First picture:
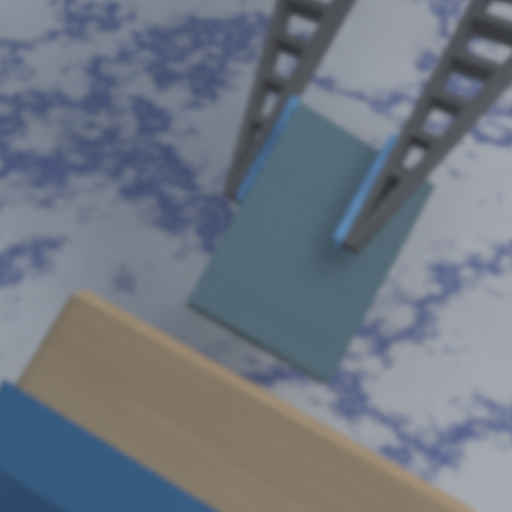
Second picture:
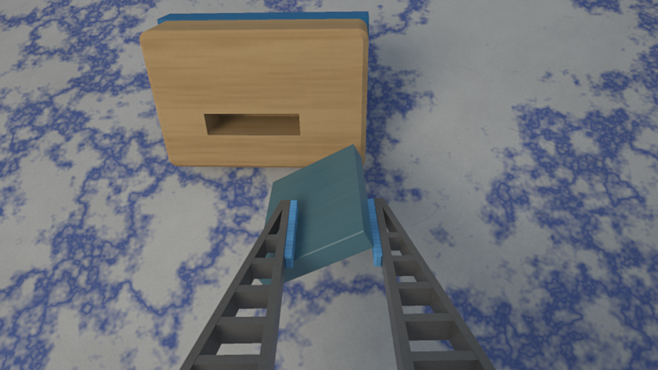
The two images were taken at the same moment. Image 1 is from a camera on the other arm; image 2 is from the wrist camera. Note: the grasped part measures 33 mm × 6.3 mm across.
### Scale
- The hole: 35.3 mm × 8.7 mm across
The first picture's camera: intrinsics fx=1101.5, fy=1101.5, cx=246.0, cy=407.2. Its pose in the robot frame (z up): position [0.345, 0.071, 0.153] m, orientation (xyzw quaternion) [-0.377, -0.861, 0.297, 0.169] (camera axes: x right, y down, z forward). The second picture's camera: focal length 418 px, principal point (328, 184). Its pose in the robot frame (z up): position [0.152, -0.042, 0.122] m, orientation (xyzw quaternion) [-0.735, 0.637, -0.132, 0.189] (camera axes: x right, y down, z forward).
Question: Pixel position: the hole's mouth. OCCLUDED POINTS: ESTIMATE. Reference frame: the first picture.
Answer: (317, 437)
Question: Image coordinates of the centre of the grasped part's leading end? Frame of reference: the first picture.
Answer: (256, 344)
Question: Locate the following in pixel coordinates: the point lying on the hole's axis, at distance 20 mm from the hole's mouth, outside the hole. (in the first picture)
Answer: (373, 344)
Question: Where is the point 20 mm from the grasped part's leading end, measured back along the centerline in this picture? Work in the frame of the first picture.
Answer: (302, 259)
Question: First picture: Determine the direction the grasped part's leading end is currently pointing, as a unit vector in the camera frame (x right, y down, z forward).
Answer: [-0.47, 0.87, -0.11]
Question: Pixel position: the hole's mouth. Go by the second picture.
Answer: (252, 124)
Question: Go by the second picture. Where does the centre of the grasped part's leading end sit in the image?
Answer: (316, 169)
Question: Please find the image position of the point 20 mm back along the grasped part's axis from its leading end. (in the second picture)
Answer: (315, 202)
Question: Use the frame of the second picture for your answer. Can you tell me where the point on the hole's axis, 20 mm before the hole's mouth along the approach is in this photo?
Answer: (239, 148)
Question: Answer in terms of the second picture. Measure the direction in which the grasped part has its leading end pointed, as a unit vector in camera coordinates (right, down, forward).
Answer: [-0.01, -0.55, 0.84]
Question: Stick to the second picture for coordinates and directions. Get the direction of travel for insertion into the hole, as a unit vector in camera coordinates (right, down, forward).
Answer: [0.06, -0.52, 0.85]
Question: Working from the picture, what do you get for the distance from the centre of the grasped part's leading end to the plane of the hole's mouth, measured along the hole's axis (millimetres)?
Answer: 11.2
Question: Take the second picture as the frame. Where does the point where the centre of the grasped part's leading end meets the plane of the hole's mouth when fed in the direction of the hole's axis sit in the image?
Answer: (318, 155)
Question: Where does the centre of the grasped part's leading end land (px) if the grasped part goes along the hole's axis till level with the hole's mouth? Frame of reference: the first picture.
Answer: (228, 391)
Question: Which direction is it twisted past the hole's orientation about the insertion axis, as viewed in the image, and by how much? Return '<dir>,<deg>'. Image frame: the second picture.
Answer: counterclockwise,27.3
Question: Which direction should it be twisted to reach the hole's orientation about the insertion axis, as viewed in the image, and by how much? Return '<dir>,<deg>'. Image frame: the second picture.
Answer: clockwise,27.3
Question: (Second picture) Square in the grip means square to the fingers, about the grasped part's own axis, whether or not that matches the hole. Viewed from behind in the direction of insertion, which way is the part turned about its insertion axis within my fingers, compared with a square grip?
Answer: Anticlockwise
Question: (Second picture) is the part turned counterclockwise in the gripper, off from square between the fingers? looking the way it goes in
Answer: yes
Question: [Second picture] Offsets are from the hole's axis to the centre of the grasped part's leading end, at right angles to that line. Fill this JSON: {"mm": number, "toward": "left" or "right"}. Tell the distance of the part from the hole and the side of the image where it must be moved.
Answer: {"mm": 27.2, "toward": "left"}
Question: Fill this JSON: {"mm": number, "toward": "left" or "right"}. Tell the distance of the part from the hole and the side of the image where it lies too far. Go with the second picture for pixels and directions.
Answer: {"mm": 27.2, "toward": "right"}
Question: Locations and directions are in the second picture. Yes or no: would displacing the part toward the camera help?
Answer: Yes
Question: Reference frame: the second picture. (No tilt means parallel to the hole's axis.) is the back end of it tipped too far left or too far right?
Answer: right
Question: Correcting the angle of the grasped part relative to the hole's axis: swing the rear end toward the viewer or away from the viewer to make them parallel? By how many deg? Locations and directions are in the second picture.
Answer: 0.7° toward
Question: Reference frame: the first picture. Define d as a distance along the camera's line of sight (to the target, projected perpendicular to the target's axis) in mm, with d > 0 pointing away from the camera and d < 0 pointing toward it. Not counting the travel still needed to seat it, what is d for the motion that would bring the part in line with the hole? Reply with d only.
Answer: -19.4
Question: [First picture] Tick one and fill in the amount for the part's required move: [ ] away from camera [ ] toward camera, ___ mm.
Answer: Toward camera, 19.4 mm
